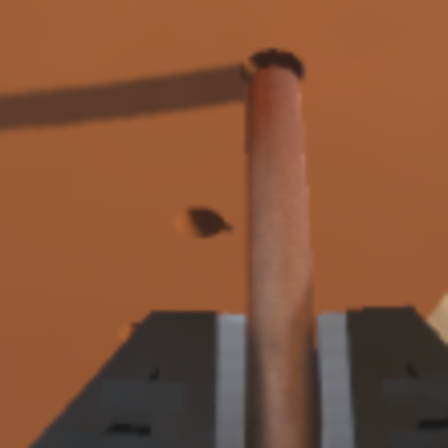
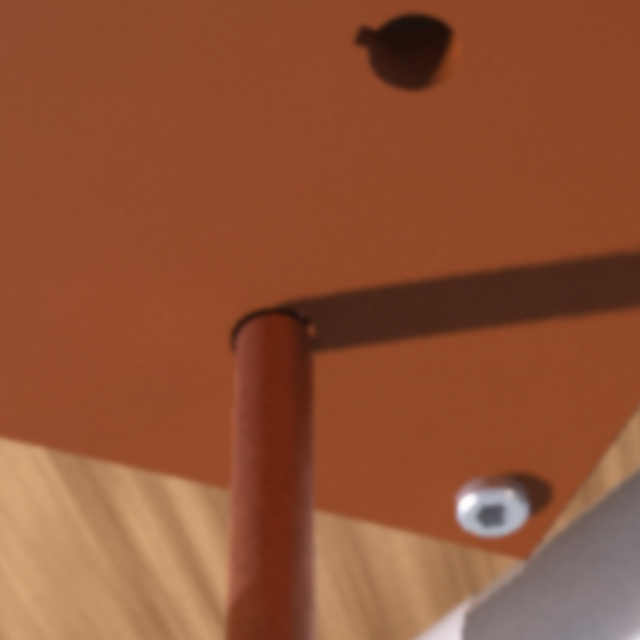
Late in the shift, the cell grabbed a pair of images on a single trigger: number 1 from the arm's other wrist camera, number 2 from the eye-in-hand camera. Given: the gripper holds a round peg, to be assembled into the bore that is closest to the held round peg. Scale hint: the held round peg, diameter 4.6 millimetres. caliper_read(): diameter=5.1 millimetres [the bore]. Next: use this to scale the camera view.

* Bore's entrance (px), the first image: [272, 72]
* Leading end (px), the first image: [272, 86]
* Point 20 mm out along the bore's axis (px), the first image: [274, 249]
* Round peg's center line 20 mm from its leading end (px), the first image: [278, 267]
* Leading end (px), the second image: [274, 343]
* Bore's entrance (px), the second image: [274, 340]
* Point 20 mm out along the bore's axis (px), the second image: [275, 595]
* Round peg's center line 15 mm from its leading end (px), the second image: [272, 528]
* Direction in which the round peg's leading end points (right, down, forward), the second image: [0.01, -0.81, 0.58]
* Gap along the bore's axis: 1.1 mm
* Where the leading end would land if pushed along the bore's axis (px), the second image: [274, 331]
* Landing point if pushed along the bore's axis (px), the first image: [272, 78]
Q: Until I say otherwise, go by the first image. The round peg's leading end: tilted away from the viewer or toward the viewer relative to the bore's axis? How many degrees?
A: 0°
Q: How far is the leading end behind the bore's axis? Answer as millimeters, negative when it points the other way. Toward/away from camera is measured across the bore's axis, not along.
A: 0.7
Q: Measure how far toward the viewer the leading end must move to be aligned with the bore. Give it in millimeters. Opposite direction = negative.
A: 0.7
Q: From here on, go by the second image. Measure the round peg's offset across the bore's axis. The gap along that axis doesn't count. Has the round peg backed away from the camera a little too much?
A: No
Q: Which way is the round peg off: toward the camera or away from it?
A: Toward the camera, 0.7 mm.
